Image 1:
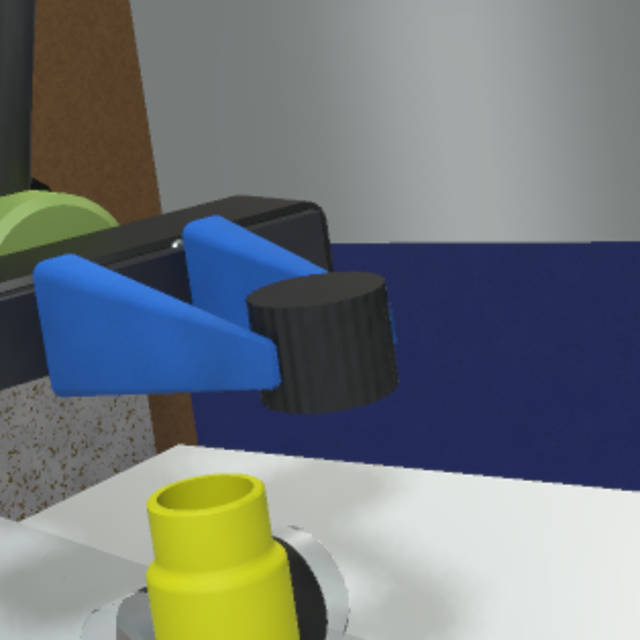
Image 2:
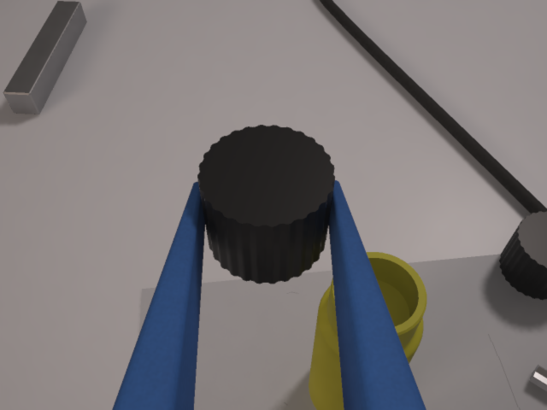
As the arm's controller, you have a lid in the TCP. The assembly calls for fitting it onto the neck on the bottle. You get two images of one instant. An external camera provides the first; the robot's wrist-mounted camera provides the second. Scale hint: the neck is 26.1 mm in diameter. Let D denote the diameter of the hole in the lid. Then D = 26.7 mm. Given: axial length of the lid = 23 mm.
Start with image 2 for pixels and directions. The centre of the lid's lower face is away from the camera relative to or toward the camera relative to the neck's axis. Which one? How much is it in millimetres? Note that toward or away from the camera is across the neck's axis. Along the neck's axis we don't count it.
away, 3.5 mm
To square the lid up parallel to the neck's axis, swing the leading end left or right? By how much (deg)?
right, 1 deg
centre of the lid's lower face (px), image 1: [329, 391]
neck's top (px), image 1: [205, 492]
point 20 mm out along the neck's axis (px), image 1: [191, 403]
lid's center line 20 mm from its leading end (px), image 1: [317, 303]
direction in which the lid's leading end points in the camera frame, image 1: [0.15, 0.98, 0.14]
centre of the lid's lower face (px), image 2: [267, 232]
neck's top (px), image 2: [378, 291]
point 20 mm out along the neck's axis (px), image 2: [391, 251]
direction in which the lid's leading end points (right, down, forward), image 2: [0.00, 0.63, 0.78]
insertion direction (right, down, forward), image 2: [0.01, 0.61, 0.79]
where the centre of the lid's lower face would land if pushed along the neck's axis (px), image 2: [268, 264]
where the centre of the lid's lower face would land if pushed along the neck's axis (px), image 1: [339, 460]
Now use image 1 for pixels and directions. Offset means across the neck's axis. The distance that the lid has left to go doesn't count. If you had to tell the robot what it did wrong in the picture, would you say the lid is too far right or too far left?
I'd say it's too far right.
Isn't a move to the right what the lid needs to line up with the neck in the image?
No
